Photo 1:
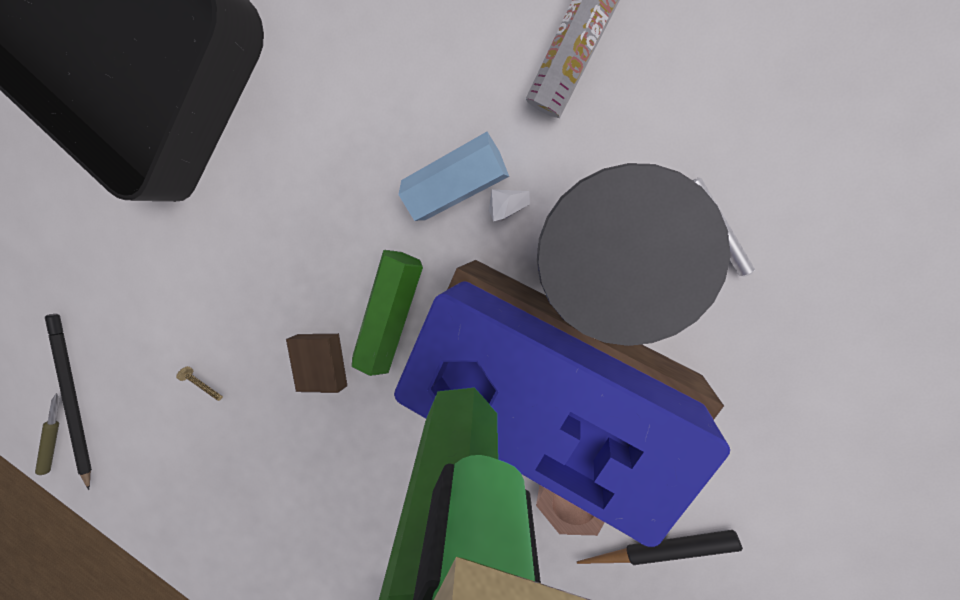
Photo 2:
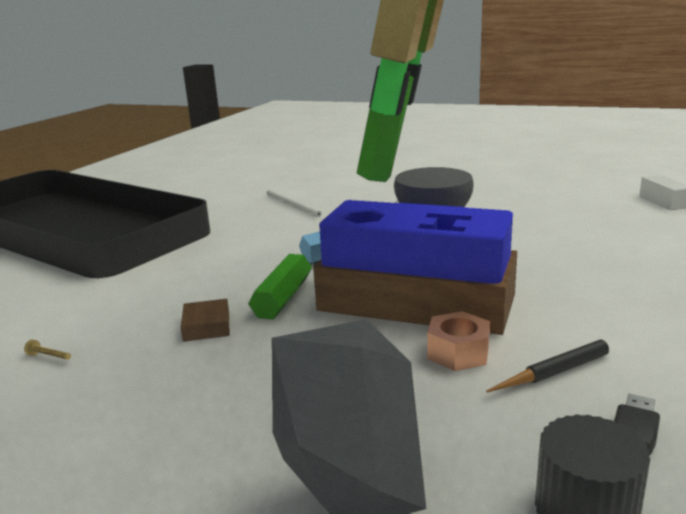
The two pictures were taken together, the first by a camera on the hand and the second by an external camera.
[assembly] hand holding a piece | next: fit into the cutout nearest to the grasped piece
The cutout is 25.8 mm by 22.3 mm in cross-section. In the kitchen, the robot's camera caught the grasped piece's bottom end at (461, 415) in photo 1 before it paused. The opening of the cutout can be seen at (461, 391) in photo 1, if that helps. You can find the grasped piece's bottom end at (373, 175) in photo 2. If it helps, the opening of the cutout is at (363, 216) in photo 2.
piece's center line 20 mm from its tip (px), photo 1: (455, 460)
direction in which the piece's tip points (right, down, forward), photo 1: [0.03, -0.31, 0.95]
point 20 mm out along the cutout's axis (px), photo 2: (362, 185)
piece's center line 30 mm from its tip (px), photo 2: (383, 129)
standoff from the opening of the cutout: 24.4 mm
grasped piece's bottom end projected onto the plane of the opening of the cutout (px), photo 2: (374, 213)
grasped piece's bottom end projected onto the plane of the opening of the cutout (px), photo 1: (480, 384)

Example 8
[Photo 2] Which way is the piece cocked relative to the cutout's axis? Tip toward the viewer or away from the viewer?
away

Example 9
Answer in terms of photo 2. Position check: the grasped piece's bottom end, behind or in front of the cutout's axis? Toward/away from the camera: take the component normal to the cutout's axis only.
behind

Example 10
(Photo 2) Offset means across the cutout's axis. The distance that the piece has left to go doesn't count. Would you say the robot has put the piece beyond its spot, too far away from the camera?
Yes

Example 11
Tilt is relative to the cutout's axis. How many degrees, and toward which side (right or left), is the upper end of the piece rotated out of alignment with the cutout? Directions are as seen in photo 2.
13.4° to the right

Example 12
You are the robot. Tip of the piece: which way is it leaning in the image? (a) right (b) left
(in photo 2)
b

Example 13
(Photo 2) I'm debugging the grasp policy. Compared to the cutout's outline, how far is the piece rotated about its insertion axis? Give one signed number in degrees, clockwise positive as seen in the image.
-2.1°

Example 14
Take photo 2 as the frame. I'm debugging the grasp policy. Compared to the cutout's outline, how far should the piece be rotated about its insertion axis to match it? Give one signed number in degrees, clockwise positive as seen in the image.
2.1°
